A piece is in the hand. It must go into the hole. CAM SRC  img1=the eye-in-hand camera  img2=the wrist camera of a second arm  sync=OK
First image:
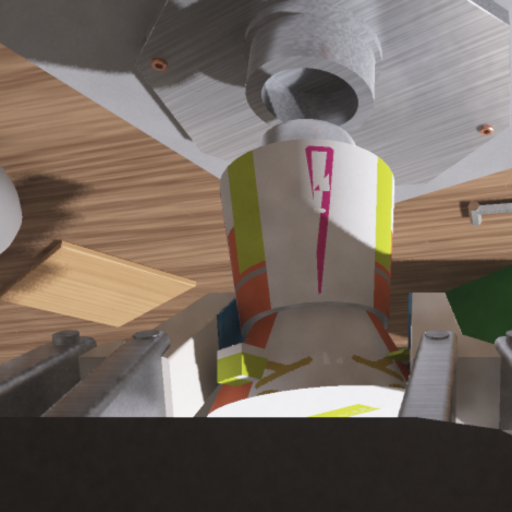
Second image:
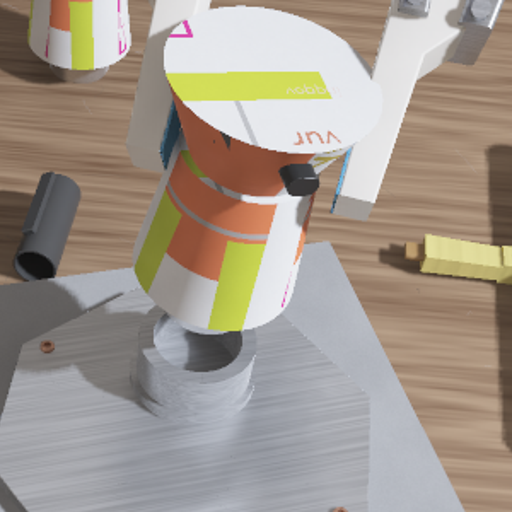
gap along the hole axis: 16.2 mm
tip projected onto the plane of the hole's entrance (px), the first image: (310, 101)
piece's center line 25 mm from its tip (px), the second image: (223, 237)
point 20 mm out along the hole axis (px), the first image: (305, 159)
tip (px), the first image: (306, 148)
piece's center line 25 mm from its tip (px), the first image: (311, 226)
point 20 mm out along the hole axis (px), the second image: (205, 290)
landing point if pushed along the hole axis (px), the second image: (197, 337)
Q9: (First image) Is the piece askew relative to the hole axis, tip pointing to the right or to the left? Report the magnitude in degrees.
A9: 6° left
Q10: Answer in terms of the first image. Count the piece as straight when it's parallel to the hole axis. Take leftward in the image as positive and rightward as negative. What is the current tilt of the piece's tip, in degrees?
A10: 6°
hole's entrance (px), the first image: (310, 100)
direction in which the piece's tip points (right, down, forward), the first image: [-0.11, -0.91, 0.40]
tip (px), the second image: (203, 300)
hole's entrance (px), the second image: (197, 337)
